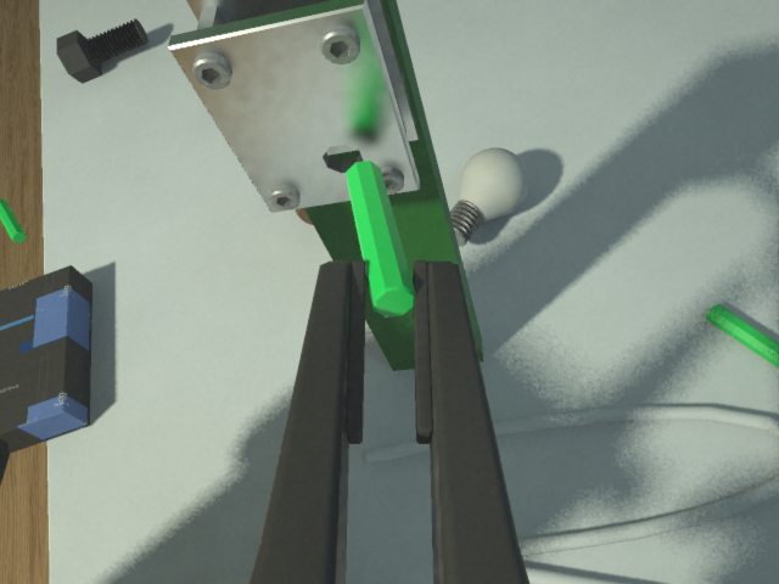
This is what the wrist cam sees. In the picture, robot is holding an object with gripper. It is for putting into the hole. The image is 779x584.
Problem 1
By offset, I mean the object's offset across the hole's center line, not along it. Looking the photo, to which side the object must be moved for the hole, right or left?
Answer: Left
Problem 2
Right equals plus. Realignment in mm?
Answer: -4.1 mm
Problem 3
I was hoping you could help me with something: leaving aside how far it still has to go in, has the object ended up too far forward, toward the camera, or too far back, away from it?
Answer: forward
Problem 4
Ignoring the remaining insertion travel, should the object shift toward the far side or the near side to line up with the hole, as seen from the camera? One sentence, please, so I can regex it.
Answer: It should shift toward the far side.
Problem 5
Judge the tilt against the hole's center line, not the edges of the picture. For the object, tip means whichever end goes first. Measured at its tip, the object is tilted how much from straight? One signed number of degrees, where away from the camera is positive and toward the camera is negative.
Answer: +14°
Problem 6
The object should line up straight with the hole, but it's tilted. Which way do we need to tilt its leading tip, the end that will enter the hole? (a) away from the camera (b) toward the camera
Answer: b
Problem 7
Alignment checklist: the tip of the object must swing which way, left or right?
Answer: right
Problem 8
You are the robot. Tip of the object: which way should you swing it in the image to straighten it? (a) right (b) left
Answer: a
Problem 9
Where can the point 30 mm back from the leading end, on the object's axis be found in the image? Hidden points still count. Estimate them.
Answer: (389, 280)
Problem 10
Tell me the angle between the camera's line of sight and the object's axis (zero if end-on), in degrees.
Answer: 35 degrees
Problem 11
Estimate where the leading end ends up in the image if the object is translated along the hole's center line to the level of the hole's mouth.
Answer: (364, 155)
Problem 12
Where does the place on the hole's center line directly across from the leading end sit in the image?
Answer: (342, 178)
